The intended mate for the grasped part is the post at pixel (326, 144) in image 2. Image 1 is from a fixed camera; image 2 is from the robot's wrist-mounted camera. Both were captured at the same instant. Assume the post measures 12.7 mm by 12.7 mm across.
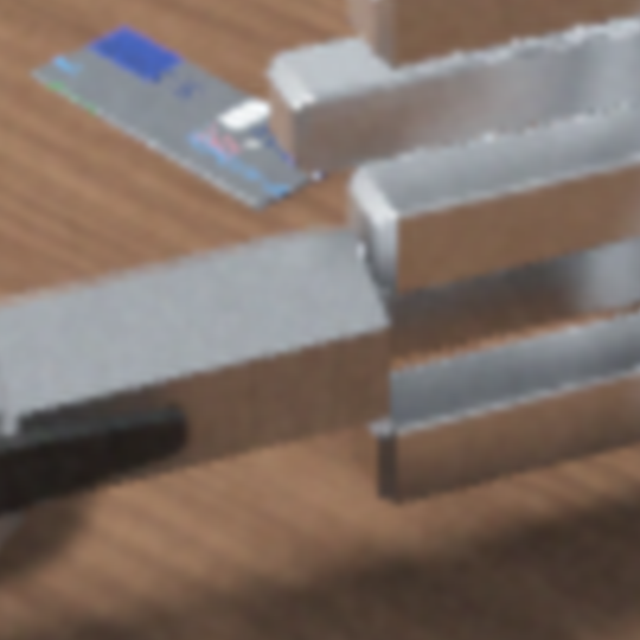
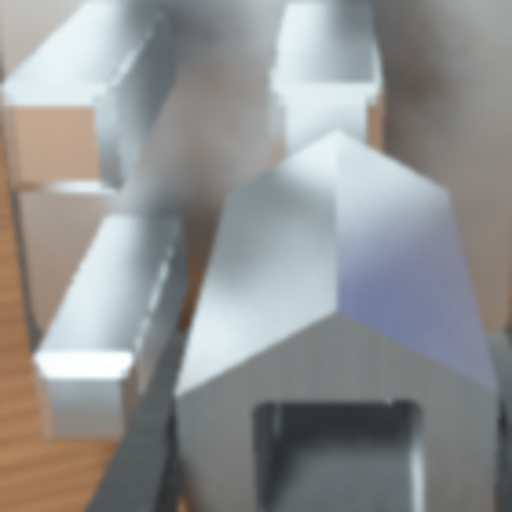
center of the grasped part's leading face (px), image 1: (356, 320)
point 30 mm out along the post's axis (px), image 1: (137, 286)
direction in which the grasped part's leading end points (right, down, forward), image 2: [-0.01, -0.45, 0.90]
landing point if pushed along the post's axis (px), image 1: (367, 317)
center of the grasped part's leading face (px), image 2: (338, 249)
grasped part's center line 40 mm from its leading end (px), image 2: (338, 420)
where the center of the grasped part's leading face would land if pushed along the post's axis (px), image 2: (338, 244)
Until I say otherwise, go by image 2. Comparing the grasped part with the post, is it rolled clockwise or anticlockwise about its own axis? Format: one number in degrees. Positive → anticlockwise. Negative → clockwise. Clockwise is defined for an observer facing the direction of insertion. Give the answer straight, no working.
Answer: 1
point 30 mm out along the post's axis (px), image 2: (323, 239)
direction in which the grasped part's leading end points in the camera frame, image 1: [0.93, -0.19, 0.33]
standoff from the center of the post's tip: 0.15 cm
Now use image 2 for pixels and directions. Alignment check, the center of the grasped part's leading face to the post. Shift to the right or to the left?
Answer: left
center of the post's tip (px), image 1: (362, 234)
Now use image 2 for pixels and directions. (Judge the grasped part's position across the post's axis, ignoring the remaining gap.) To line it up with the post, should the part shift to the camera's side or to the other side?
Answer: the camera's side
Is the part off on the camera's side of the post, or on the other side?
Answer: the other side
